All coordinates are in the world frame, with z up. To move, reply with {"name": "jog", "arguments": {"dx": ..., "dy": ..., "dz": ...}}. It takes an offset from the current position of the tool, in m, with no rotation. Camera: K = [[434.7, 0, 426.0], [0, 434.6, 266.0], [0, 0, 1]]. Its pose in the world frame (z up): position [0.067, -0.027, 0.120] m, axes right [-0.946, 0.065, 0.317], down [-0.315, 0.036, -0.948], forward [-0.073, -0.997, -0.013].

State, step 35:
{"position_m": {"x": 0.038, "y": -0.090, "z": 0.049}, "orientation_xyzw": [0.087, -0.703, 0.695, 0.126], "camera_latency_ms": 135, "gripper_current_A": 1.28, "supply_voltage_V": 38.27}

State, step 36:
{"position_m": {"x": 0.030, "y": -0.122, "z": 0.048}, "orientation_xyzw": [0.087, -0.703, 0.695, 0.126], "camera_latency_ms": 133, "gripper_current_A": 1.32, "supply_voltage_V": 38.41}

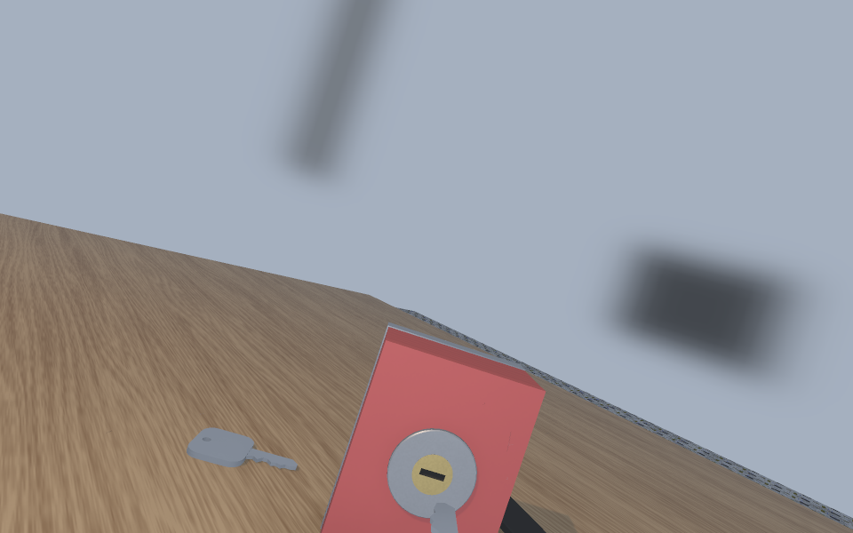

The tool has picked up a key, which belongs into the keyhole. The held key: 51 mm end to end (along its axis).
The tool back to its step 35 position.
{"name": "jog", "arguments": {"dx": 0.008, "dy": 0.032, "dz": 0.001}}

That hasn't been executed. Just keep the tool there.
{"name": "jog", "arguments": {"dx": 0.000, "dy": 0.000, "dz": 0.000}}

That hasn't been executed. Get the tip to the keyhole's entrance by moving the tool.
{"name": "jog", "arguments": {"dx": 0.002, "dy": -0.014, "dz": 0.002}}
